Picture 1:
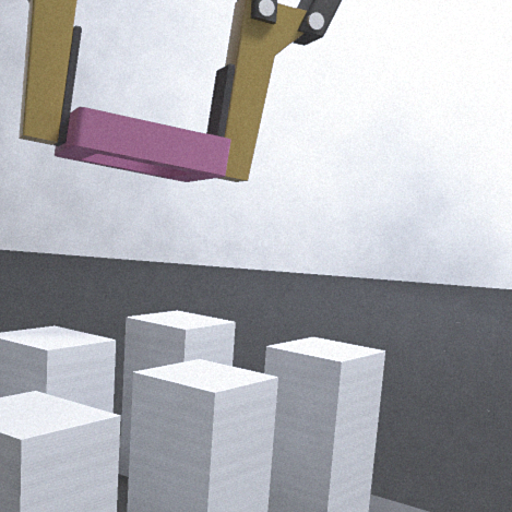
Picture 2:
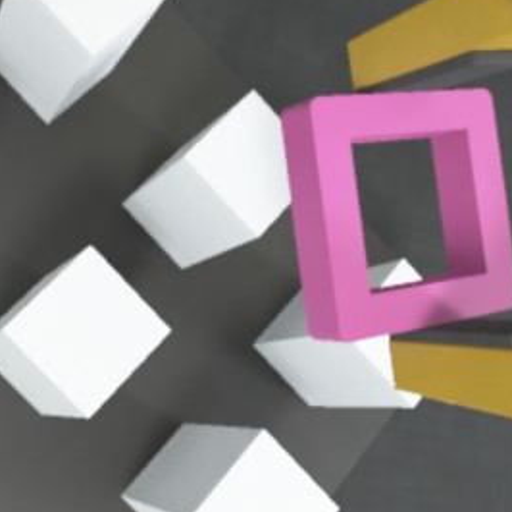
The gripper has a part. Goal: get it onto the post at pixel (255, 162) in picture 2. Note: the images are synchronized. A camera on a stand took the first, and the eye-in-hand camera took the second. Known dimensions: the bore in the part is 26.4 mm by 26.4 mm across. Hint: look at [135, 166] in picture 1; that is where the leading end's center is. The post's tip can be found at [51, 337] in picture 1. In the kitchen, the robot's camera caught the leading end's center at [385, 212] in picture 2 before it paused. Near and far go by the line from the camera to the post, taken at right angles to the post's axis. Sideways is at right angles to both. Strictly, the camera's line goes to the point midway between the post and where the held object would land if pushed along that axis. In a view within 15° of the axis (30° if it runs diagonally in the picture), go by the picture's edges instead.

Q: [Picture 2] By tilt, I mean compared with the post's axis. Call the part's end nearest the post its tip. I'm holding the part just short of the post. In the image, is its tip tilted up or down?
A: Up

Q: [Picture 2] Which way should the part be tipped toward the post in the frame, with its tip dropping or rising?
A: dropping

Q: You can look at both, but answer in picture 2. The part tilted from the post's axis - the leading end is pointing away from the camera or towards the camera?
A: Towards

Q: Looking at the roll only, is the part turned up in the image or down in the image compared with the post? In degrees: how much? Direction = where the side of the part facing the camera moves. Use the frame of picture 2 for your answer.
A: Up, 35°

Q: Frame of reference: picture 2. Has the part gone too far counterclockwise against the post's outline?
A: No
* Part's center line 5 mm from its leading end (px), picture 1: [138, 148]
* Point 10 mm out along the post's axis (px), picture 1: [52, 302]
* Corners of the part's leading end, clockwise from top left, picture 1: [53, 156], [73, 146], [226, 177], [186, 182]
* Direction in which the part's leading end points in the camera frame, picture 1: [-0.16, 0.98, 0.11]
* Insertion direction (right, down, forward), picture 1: [-0.07, 0.97, 0.22]
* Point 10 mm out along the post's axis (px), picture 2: [273, 151]
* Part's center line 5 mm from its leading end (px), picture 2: [403, 210]
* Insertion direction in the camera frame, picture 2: [-0.38, 0.20, 0.90]
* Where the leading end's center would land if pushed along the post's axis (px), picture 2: [273, 253]
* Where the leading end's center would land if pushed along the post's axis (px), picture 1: [128, 337]
